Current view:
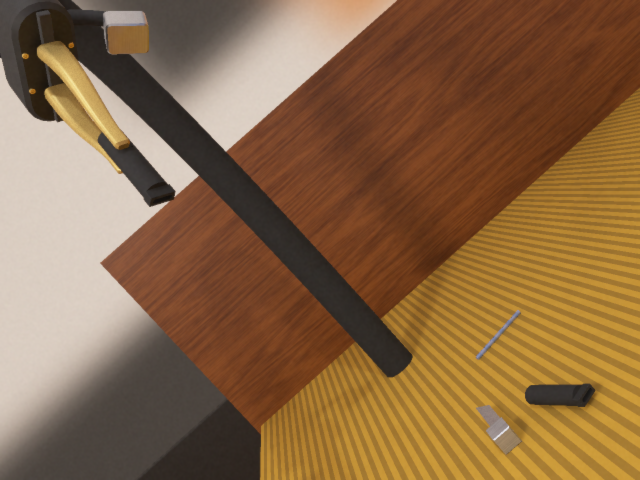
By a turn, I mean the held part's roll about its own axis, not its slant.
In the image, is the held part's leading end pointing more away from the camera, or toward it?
Toward
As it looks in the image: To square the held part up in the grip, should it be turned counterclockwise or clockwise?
Counterclockwise
